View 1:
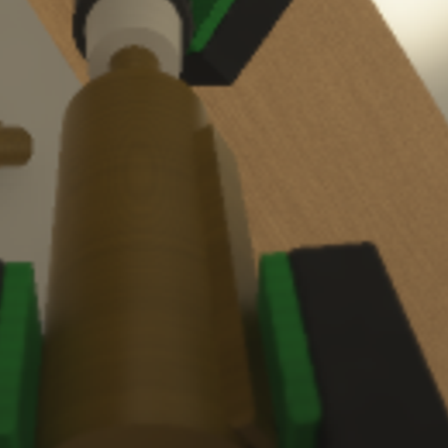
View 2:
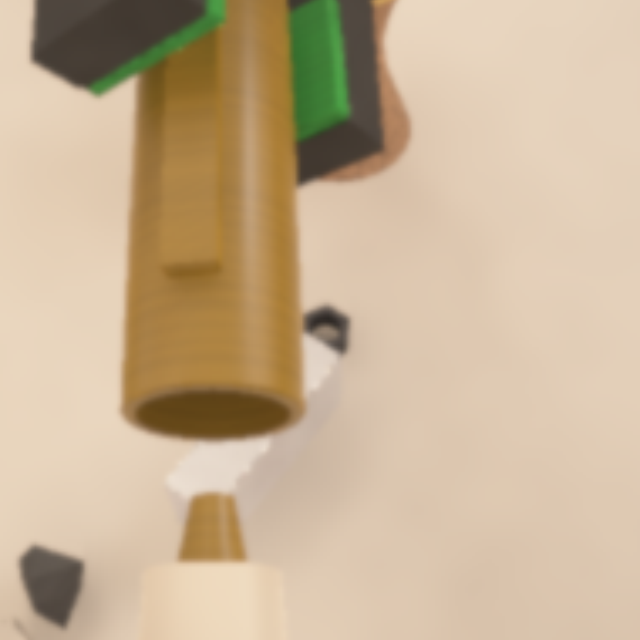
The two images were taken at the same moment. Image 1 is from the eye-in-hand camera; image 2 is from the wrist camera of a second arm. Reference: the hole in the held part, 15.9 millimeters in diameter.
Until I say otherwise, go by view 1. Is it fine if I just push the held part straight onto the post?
Yes. It's lined up and straight, so guide it straight on.
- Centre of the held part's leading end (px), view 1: x=135, y=129
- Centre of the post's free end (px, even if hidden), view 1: x=134, y=95
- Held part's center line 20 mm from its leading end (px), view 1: x=138, y=230
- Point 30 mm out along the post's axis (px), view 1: x=138, y=239
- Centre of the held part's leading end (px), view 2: x=213, y=416
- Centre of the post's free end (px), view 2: x=212, y=497
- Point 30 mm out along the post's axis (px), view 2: x=213, y=228
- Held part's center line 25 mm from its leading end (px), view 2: x=213, y=201
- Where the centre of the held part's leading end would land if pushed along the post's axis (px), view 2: x=212, y=497
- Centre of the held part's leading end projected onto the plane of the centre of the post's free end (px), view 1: x=134, y=95
